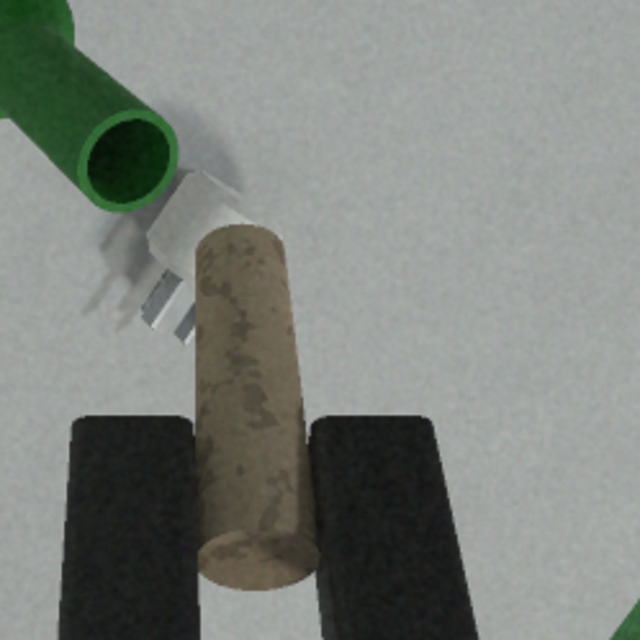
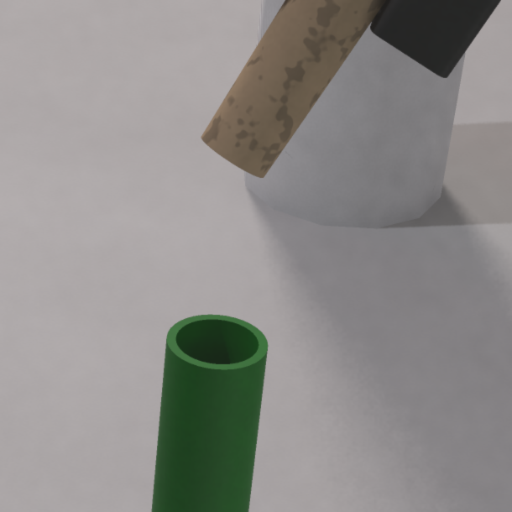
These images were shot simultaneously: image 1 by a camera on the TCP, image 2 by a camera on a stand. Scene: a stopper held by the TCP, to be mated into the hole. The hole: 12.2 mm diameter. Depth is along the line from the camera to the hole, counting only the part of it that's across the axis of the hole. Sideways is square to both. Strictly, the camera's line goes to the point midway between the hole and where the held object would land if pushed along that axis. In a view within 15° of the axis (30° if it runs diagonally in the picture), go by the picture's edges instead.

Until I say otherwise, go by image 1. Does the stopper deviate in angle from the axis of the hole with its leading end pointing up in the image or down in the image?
up
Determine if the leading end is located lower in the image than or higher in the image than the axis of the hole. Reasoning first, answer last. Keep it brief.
Leading end at (240, 254), hole at (129, 161)
Gap along the axis ≈ 30.8 mm
Pushed straight in, it lands at (131, 156)
Its miss has a component of 5.8 px up in the image
Scale that way ≈ 7.47 px/mm
Offset = 5.8 / 7.47 = 0.8 mm
=> higher
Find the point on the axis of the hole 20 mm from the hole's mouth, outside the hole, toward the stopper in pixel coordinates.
(195, 222)
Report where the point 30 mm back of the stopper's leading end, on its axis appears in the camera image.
(253, 483)
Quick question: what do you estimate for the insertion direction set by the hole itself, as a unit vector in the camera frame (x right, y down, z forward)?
[-0.42, -0.36, 0.83]
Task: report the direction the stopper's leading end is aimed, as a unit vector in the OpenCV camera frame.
[0.00, -0.70, 0.71]
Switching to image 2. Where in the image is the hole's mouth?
(217, 341)
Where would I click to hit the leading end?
(232, 157)
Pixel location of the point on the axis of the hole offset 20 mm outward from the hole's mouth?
(229, 222)
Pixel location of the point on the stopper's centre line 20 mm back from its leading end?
(312, 34)
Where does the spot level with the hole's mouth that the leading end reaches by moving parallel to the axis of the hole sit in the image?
(213, 343)
